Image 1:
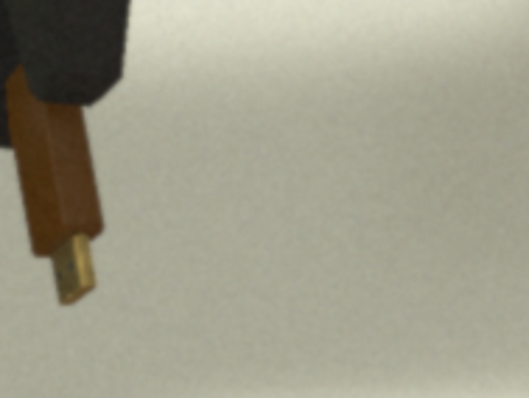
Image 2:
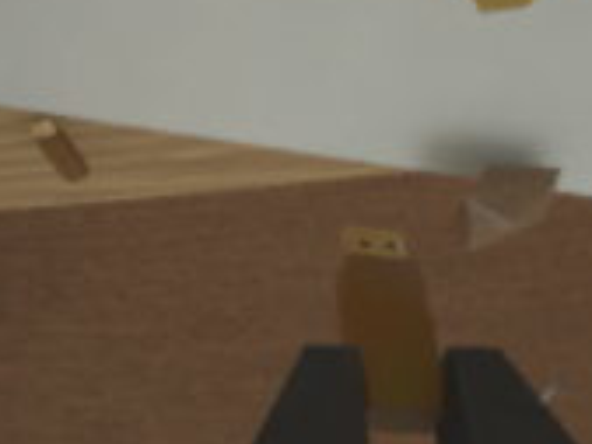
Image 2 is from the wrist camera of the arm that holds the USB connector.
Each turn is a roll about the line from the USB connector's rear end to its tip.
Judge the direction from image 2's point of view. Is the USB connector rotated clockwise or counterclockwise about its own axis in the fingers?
Clockwise
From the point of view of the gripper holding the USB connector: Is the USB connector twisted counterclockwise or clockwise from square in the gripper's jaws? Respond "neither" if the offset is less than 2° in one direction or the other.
Clockwise
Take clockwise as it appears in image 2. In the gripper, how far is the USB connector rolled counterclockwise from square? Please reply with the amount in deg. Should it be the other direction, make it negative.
-7
